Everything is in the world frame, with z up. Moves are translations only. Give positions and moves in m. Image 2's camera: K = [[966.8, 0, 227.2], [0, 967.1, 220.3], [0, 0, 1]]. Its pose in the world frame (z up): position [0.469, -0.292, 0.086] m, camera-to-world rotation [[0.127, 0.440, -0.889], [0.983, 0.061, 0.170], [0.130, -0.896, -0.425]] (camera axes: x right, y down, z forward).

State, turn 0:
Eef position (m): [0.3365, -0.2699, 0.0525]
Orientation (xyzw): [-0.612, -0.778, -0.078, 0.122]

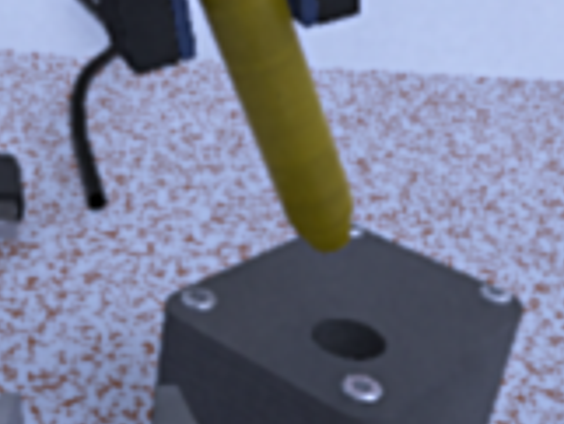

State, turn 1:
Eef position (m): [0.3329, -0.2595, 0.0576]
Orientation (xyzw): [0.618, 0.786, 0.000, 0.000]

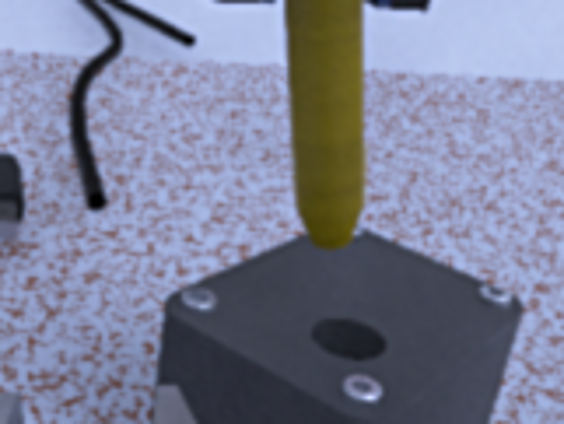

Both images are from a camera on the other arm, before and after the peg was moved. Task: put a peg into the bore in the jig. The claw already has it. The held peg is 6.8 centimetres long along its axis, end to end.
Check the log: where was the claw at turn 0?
[0.3365, -0.2699, 0.0525]
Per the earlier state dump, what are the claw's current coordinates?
[0.3329, -0.2595, 0.0576]
